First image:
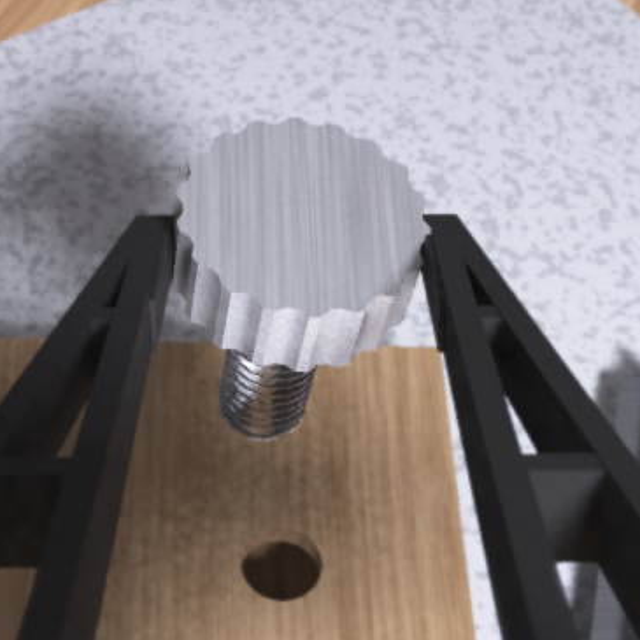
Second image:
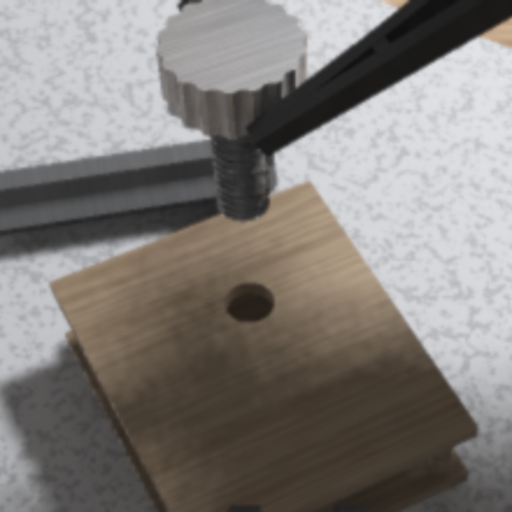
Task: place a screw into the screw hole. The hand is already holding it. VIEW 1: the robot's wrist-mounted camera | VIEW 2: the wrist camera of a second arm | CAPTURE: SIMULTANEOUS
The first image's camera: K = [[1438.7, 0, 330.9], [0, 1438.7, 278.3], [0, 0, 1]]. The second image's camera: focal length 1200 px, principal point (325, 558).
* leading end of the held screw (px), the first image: (261, 404)
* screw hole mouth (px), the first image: (281, 563)
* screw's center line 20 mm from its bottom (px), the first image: (280, 318)
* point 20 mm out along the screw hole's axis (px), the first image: (292, 498)
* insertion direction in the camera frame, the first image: [-0.10, 0.62, 0.77]
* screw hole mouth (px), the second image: (249, 302)
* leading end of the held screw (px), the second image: (243, 203)
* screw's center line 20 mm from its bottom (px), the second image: (238, 129)
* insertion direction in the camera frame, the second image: [0.00, 0.45, 0.89]
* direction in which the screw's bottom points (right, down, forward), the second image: [0.00, 0.50, 0.87]
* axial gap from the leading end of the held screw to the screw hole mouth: 41.4 mm
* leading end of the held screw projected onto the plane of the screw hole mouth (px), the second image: (253, 321)
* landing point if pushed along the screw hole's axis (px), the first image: (243, 552)
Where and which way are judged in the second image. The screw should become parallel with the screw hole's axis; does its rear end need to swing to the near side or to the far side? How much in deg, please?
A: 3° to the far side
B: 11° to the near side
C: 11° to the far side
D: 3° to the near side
D
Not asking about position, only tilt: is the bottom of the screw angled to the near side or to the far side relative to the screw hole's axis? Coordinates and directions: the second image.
near side
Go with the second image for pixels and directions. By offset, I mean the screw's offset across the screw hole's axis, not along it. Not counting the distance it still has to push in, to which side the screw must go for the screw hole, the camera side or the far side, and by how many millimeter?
To the far side, 6.1 mm.
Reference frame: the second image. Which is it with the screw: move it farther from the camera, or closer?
Move it farther from the camera, 6.1 mm.
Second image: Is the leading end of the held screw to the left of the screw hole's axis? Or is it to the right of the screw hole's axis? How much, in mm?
0.5 mm right
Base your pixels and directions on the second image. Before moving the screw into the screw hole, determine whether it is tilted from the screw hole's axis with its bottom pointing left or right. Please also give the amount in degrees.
0°
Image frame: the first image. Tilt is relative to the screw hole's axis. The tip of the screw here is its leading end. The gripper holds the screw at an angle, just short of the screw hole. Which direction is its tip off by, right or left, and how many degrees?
Left, 3 degrees
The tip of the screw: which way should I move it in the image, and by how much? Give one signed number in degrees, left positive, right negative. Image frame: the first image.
-3°
